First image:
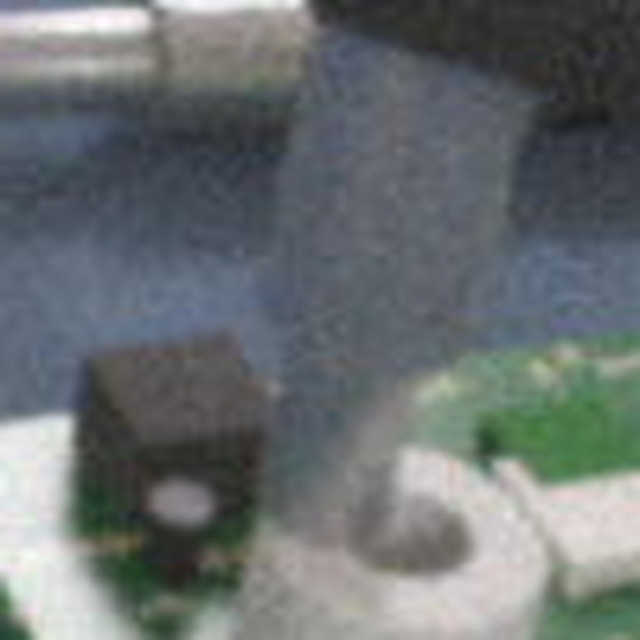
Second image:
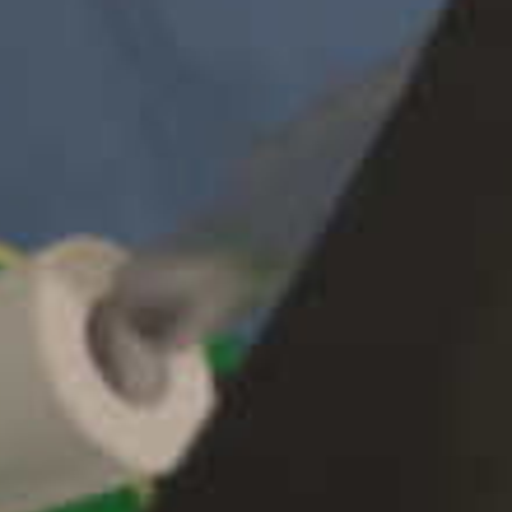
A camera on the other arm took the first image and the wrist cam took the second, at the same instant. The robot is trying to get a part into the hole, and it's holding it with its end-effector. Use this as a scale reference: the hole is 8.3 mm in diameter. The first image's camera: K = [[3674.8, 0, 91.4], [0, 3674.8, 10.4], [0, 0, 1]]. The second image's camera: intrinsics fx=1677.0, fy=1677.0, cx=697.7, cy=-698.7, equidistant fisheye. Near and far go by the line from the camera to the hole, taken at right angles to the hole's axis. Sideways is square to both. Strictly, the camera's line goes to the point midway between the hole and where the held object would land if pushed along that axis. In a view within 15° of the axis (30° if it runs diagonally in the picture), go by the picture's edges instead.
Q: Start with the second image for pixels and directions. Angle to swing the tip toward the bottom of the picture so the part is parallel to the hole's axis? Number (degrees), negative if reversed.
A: -5.5
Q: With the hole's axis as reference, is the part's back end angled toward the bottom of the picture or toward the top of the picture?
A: up
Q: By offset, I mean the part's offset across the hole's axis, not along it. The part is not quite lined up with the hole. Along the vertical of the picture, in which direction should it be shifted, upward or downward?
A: Downward
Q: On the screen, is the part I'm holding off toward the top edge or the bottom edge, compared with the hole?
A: top
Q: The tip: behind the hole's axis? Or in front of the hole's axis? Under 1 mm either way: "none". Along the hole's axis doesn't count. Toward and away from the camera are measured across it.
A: behind
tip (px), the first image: (323, 503)
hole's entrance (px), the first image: (405, 532)
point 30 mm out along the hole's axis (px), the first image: (512, 99)
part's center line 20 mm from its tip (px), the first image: (381, 243)
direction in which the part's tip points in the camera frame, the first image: [-0.12, 0.79, 0.60]
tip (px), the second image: (154, 304)
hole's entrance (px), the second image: (128, 350)
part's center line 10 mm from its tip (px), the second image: (252, 247)
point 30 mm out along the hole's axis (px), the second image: (493, 194)
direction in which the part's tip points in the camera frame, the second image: [-0.78, 0.62, 0.07]
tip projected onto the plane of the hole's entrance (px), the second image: (149, 306)
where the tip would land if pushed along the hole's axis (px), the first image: (321, 510)
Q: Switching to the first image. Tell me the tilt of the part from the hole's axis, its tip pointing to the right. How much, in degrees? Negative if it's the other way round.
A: 0.2
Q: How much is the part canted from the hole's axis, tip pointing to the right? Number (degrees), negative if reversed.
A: 0.2
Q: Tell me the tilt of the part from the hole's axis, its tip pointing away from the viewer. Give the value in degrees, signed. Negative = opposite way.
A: 6.1
